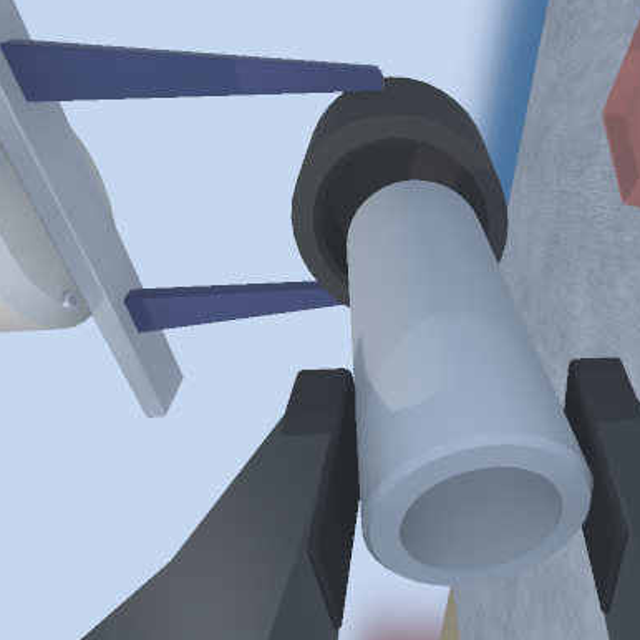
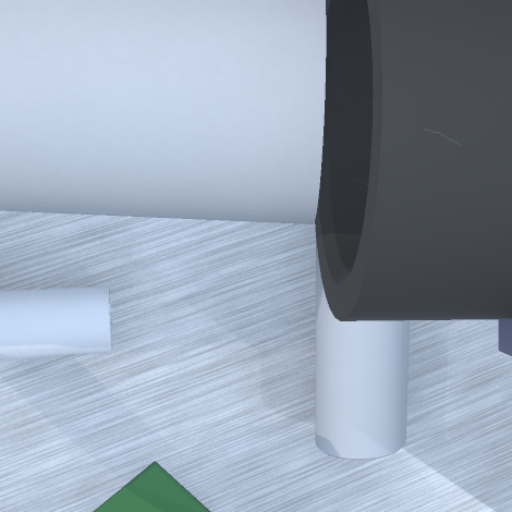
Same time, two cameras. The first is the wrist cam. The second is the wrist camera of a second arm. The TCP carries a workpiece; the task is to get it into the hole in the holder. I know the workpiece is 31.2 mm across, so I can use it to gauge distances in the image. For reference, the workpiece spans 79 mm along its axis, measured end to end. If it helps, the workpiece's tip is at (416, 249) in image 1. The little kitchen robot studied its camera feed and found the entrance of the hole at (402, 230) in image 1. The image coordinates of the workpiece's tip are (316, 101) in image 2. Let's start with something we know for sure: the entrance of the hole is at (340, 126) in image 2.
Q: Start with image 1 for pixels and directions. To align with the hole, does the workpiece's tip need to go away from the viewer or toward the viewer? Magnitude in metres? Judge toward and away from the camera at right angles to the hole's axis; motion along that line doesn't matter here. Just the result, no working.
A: 0.0033 m toward
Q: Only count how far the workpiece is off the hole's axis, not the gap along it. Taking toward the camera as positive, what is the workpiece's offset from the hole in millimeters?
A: -3.3 mm
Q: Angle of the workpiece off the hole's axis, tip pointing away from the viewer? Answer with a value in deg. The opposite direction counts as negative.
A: -1
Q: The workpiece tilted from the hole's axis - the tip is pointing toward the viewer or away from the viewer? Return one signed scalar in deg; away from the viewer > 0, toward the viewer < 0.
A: -1
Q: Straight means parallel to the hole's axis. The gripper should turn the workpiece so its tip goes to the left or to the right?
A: So the tip goes to the right.
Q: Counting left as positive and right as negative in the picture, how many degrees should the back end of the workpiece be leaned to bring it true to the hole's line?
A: 4°
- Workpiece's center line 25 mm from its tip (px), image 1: (430, 306)
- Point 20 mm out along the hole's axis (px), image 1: (404, 272)
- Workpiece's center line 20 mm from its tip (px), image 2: (145, 87)
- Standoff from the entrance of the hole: 0.0026 m
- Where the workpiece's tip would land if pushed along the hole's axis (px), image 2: (336, 103)
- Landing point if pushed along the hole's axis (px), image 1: (416, 244)
